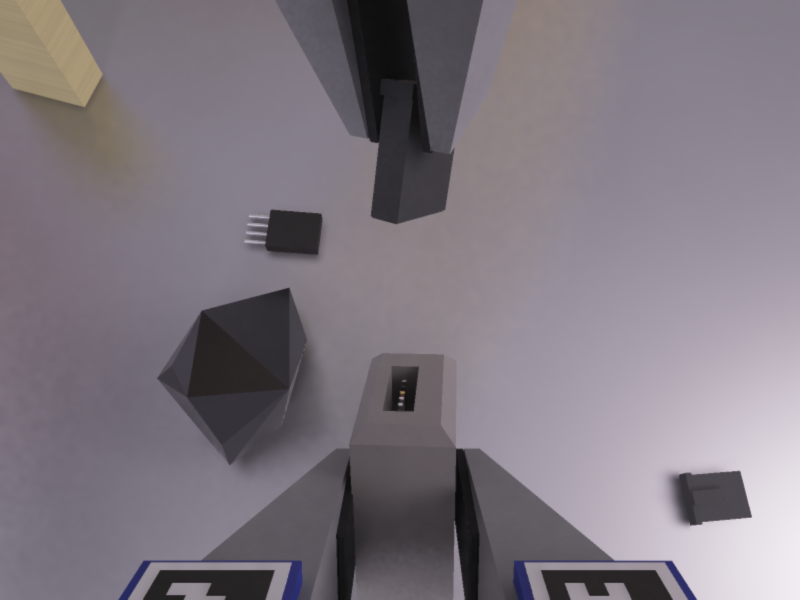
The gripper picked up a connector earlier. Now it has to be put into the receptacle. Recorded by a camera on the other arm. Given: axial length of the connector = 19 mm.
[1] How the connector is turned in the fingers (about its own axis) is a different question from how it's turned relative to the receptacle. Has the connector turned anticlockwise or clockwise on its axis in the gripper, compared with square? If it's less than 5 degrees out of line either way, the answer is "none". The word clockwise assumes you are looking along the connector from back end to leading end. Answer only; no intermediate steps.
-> Clockwise
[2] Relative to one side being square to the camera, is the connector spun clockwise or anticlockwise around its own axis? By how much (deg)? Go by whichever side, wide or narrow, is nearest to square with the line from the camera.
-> 28.2 degrees clockwise
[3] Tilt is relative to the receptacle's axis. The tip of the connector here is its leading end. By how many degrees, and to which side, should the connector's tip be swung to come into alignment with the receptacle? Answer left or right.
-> 8.0 degrees, right
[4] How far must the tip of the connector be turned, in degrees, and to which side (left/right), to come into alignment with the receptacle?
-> 8.0 degrees, right
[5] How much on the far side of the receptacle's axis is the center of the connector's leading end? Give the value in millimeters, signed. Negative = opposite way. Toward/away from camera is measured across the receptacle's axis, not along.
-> 0.1
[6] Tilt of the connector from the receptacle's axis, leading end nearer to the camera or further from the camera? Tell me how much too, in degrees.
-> 1.2 degrees nearer
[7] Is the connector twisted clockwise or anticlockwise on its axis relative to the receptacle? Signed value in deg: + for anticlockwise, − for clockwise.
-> -26.2
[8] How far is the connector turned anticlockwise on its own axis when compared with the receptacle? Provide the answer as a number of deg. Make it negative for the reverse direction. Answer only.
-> -26.2
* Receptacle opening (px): [401, 387]
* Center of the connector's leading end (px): [409, 214]
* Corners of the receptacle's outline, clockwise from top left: [391, 366], [419, 366], [413, 411], [382, 410]
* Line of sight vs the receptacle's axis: 61.1 degrees
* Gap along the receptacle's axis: 29.7 mm
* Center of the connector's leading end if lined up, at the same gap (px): [399, 214]
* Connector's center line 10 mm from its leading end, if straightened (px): [408, 147]
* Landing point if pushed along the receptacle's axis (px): [411, 387]
